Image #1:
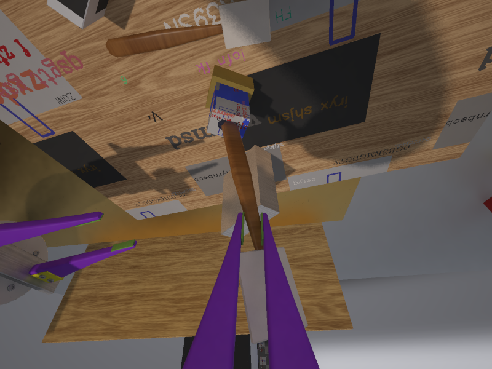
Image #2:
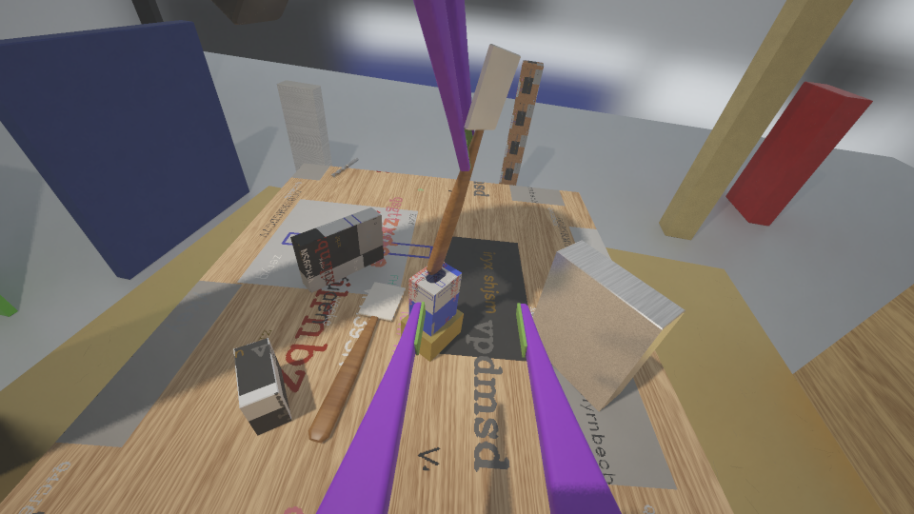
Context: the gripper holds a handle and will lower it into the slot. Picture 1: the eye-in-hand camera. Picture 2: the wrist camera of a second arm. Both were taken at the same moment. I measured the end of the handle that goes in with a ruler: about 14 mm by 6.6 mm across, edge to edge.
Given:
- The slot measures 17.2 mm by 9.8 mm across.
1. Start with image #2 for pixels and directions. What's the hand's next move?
Tilt the handle's back end 11.8° left and 7.3° towards the camera, pivoting on its leading end. Move the handle 2.6 mm right and 2.1 mm towards the camera. Then slide it straight in.
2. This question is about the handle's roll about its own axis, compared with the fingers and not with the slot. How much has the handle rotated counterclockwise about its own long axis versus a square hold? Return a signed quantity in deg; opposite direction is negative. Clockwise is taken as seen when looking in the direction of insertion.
-22.4
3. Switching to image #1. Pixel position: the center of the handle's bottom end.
(229,123)
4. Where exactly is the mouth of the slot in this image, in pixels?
(228,126)
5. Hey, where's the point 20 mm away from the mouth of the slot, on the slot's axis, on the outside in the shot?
(227,141)
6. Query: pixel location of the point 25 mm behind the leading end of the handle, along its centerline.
(234,146)
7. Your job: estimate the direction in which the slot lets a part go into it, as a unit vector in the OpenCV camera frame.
[-0.03, -0.77, 0.64]
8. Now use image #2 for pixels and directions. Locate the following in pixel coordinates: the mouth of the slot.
(436,275)
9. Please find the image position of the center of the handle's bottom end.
(432,272)
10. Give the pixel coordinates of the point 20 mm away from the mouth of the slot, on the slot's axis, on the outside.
(437,254)
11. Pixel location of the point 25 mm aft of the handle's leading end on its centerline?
(442,243)
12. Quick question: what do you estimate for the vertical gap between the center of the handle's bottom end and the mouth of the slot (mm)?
1.1
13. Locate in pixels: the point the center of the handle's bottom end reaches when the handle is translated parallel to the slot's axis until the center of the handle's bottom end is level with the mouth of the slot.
(432,273)
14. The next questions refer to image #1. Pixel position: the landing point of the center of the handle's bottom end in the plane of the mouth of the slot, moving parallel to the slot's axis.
(229,122)
